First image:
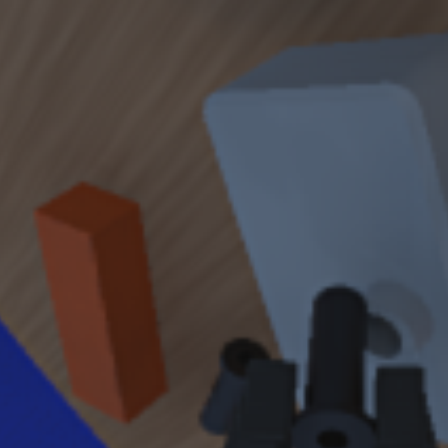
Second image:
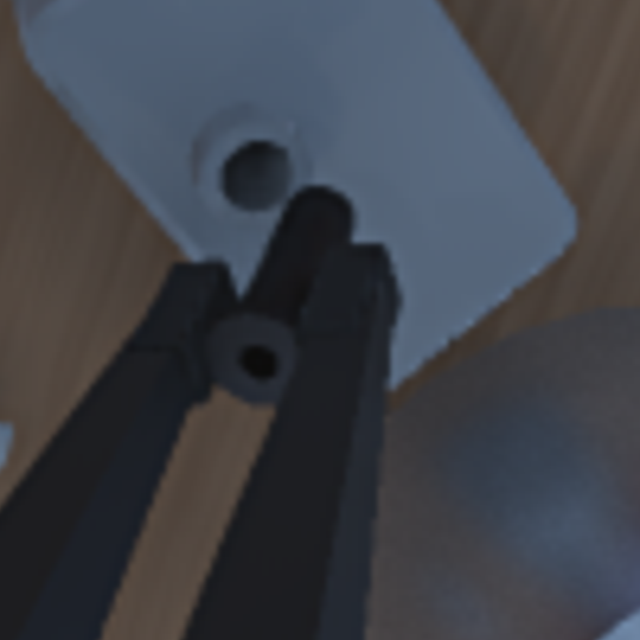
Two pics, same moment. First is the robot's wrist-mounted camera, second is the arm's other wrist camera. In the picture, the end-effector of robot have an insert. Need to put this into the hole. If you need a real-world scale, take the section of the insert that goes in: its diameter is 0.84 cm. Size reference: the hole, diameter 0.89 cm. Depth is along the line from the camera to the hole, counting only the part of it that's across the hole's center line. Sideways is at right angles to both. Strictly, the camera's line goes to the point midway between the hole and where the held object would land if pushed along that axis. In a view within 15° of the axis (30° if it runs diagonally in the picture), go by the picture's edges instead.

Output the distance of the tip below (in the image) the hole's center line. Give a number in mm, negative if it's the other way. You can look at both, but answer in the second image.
5.2

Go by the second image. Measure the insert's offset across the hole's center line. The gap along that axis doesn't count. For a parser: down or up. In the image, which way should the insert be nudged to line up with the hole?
up
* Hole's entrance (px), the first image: (377, 336)
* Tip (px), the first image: (339, 306)
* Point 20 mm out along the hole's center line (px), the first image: (307, 411)
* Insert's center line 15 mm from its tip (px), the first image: (336, 372)
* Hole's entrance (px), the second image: (257, 176)
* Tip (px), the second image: (320, 217)
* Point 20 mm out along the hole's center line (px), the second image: (303, 247)
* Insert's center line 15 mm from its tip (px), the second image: (290, 288)
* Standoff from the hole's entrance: 3.1 mm
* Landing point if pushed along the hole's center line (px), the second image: (313, 206)
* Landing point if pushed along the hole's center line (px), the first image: (350, 295)
